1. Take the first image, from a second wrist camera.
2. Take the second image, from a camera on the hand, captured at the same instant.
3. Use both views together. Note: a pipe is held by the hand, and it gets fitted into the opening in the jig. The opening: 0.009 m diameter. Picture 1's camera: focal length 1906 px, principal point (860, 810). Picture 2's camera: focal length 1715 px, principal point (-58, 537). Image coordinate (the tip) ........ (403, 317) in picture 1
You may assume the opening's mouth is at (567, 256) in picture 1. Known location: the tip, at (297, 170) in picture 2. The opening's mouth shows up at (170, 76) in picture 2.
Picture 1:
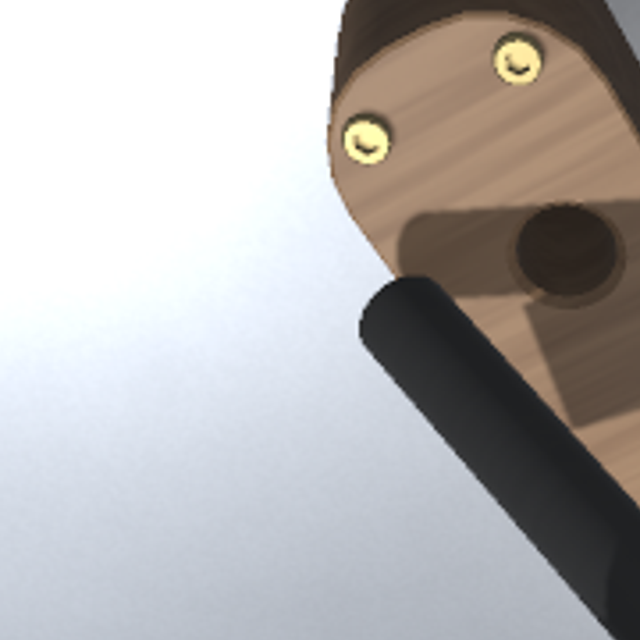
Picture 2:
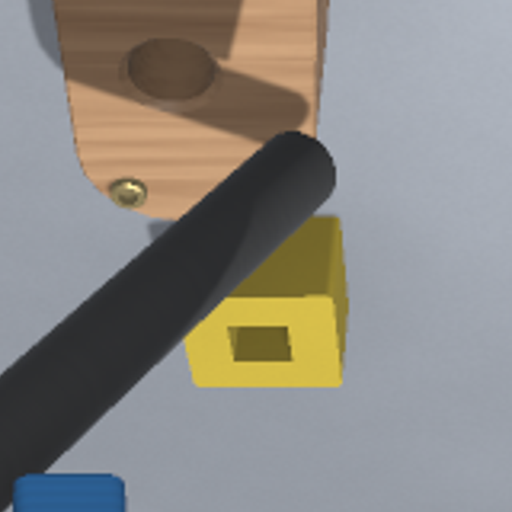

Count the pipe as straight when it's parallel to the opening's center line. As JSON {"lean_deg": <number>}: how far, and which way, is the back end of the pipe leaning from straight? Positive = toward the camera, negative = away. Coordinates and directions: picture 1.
{"lean_deg": -8}
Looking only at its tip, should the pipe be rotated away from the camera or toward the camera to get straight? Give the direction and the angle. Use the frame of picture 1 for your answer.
Away from the camera, 8°
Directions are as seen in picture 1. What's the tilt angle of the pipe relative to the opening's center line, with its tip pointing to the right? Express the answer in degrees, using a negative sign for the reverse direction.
-30
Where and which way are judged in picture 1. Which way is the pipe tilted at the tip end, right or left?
Left
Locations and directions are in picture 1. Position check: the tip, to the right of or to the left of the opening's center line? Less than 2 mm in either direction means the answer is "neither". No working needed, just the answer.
left
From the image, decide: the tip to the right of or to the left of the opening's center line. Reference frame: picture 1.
left
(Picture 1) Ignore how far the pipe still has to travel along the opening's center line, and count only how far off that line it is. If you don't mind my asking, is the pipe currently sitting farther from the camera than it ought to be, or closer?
farther
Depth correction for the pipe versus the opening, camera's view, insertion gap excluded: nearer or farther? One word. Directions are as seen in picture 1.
nearer
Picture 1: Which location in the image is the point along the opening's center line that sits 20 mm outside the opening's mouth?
(576, 378)
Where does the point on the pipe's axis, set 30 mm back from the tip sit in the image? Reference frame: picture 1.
(591, 532)
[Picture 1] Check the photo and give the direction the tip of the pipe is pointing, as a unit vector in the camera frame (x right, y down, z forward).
[-0.60, -0.68, 0.42]
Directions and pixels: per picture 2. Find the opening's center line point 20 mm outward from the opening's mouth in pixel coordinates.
(145, 230)
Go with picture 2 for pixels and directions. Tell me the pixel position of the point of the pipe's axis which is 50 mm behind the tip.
(29, 416)
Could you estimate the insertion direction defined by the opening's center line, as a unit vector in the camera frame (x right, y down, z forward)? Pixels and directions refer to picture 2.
[0.18, -0.87, 0.46]
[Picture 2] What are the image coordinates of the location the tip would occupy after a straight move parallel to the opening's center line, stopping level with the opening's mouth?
(303, 115)
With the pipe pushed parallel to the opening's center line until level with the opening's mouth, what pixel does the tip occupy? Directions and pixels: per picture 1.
(405, 273)
